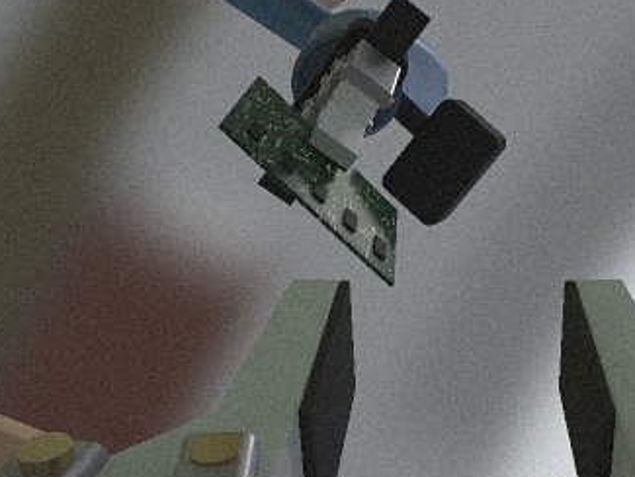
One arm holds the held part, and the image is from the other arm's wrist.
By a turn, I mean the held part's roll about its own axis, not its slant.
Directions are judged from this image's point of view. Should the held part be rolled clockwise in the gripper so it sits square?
No
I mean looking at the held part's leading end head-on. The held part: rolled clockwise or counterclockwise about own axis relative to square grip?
Clockwise
